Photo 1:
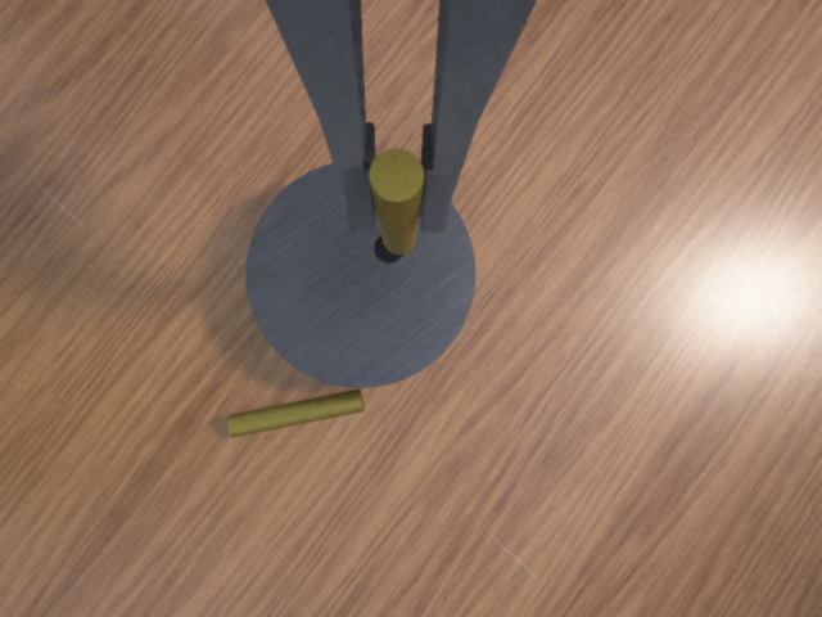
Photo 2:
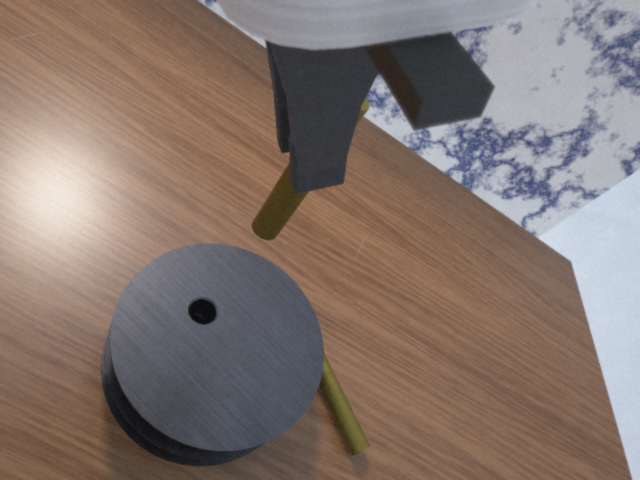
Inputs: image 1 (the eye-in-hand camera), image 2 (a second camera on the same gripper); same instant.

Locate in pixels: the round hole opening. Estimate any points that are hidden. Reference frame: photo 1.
[388, 247]
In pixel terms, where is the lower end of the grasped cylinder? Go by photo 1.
[399, 238]
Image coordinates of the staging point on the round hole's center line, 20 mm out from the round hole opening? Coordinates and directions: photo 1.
[387, 240]
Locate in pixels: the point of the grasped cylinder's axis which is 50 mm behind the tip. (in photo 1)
[397, 203]
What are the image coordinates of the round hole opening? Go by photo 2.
[203, 310]
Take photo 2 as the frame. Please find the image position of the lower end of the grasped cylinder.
[264, 228]
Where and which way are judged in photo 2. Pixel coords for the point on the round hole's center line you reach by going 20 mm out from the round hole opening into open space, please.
[214, 293]
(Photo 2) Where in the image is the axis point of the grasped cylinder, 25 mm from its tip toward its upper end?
[288, 193]
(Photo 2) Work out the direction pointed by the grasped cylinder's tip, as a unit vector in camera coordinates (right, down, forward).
[-0.48, 0.56, 0.68]
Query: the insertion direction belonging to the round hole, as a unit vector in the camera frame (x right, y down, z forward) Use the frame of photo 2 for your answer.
[-0.48, 0.57, 0.67]
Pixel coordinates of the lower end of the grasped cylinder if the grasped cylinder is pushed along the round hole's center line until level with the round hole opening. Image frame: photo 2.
[217, 300]
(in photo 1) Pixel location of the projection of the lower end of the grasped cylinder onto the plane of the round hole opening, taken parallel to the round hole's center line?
[399, 265]
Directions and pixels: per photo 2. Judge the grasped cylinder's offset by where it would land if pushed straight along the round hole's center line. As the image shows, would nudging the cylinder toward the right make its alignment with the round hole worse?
Yes
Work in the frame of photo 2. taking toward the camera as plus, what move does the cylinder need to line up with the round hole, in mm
+10.0 mm
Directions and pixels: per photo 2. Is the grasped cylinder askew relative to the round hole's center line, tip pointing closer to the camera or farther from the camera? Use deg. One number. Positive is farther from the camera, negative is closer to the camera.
0
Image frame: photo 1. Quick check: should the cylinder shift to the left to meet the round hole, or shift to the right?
It should shift to the left.
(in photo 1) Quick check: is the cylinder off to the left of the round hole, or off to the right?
It's off to the right.
